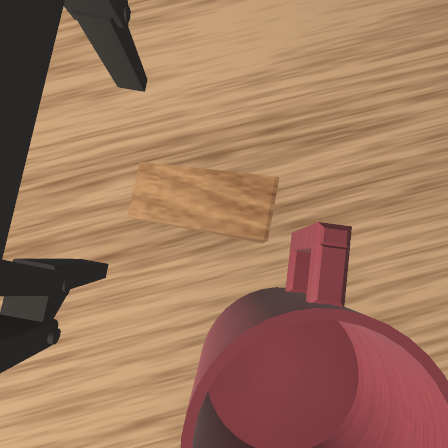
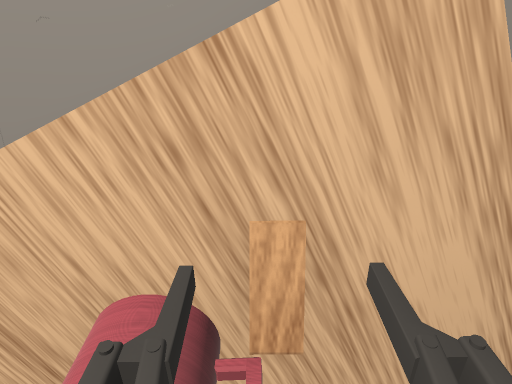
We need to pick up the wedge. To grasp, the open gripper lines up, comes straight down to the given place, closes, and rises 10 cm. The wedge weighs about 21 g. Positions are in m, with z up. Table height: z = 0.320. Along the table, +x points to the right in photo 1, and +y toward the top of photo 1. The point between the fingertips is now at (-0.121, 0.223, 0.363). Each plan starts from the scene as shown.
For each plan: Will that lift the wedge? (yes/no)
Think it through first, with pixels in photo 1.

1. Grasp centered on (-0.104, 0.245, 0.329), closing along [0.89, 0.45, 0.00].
Open fingertips: (101, 181) and (230, 117)
Their height above the table: 0.009 m
Way in: clear.
Between the pads: nothing. They close 0.002 m short of it.
Answer: no

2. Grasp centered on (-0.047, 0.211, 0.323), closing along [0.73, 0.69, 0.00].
Open fingertips: (223, 261) and (324, 165)
Their height above the table: 0.003 m
Way in: clear.
The fingers overlap it by 0.024 m from their tips.
They meet a corner or a slope.
That's too steep for friction to hold.
Answer: no

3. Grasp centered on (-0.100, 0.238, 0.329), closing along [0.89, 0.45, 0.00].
Open fingertips: (109, 194) and (238, 130)
Their height above the table: 0.009 m
Way in: clear.
The fingers overlap it by 0.002 m from their tips.
They meet a corner or a slope.
That's too steep for friction to hold.
Answer: no

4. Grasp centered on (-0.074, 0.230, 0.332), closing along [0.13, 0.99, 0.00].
Open fingertips: (214, 248) and (234, 106)
Their height above the table: 0.012 m
Way in: clear.
The fingers overlap it by 0.010 m from their tips.
Width at the pads: 0.030 m
Once gripped, the pads press on it head-on.
Weight: about 21 g
Center of mass: (218, 203), 0.002 m horizontally from the middle of where it's gripped
The pads can hold that.
Answer: yes

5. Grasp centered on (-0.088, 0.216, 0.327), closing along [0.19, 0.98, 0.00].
Open fingertips: (181, 274) and (210, 134)
Their height above the table: 0.007 m
Way in: clear.
The fingers overlap it by 0.009 m from their tips.
Width at the pads: 0.030 m
Once gripped, the pads press on it head-on.
Weight: about 21 g
Center of mass: (218, 203), 0.011 m horizontally from the middle of where it's gripped
The pads can hold that.
Answer: yes

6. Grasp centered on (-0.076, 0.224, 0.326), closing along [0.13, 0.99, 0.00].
Open fingertips: (210, 260) and (228, 120)
Their height above the table: 0.006 m
Way in: clear.
The fingers overlap it by 0.015 m from their tips.
Width at the pads: 0.030 m
Once gripped, the pads press on it head-on.
Weight: about 21 g
Center of mass: (218, 203), 0.000 m horizontally from the middle of where it's gripped
The pads can hold that.
Answer: yes

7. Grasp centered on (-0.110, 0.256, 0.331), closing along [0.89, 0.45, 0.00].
Open fingertips: (91, 159) and (220, 96)
Their height above the table: 0.011 m
Way in: clear.
Between the pads: nothing. They close 0.019 m to the side of it.
Answer: no
